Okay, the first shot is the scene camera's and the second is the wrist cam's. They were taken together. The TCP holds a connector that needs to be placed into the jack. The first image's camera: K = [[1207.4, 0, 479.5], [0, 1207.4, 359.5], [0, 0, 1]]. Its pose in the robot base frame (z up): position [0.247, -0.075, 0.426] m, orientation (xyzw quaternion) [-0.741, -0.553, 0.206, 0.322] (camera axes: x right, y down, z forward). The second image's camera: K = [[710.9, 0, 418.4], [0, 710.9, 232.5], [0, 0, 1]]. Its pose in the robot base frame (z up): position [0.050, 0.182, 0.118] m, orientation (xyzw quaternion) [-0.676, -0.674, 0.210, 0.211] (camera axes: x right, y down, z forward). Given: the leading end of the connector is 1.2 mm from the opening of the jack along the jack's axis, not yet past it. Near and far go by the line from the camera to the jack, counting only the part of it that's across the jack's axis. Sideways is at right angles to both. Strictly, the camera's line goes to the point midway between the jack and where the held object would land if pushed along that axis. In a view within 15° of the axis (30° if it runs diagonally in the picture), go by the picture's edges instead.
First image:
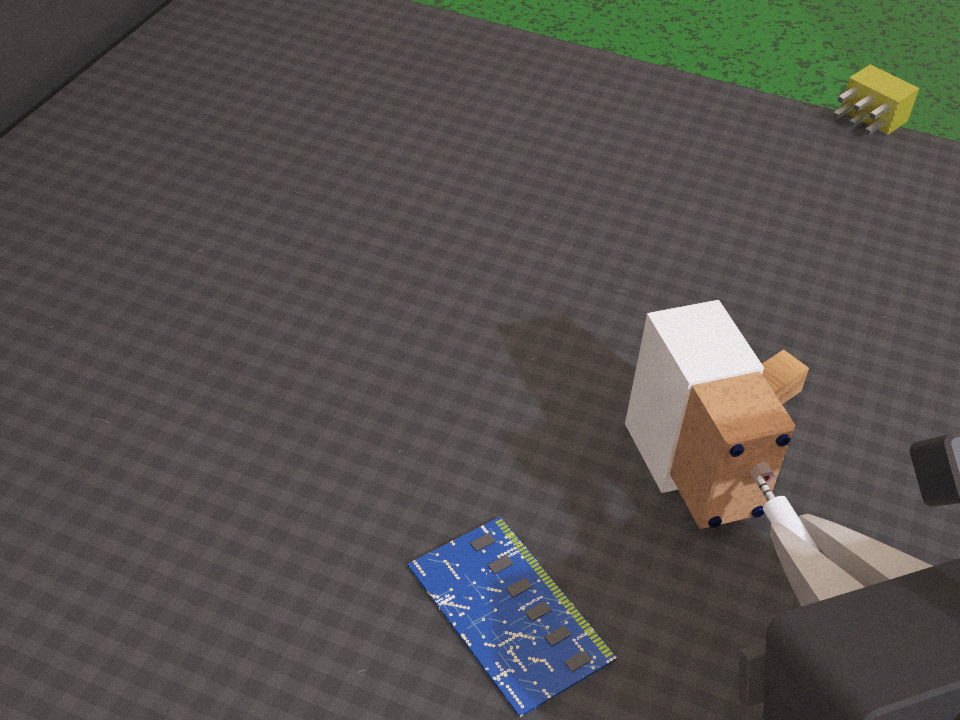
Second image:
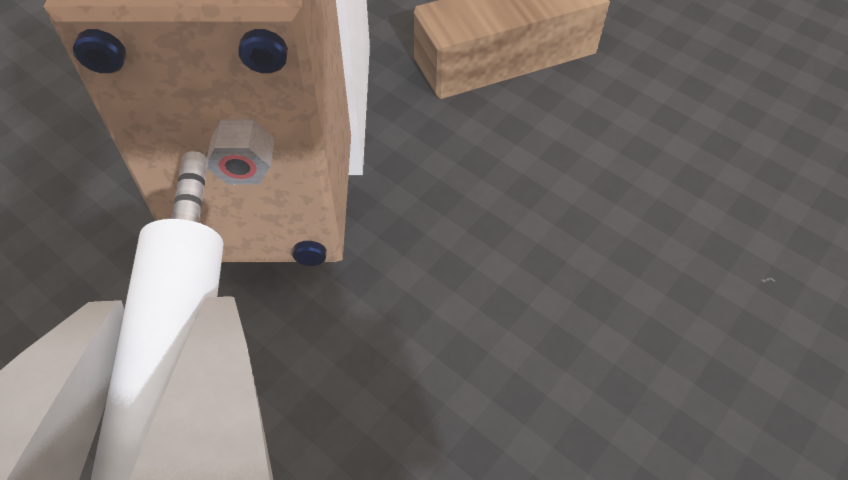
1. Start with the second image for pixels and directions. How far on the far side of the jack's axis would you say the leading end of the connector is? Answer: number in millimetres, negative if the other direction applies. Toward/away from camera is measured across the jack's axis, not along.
-1.8

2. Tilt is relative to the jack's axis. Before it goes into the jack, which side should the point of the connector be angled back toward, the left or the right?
It should be angled back toward the right.

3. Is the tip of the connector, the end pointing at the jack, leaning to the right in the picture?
No

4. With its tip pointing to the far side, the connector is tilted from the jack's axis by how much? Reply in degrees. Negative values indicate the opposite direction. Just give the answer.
-1

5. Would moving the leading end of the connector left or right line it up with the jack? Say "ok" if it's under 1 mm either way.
Right

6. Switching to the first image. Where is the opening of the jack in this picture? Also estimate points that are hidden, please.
(765, 478)

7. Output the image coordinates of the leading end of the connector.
(758, 477)

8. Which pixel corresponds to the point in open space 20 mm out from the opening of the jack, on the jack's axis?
(787, 515)

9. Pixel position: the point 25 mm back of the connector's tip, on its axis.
(787, 525)

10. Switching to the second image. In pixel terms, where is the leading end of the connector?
(195, 156)

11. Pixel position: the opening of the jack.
(237, 166)

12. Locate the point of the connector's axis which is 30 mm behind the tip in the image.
(163, 356)

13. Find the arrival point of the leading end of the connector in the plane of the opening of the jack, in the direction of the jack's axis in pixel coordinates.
(197, 149)

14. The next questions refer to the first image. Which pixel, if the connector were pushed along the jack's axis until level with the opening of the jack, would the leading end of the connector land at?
(756, 475)
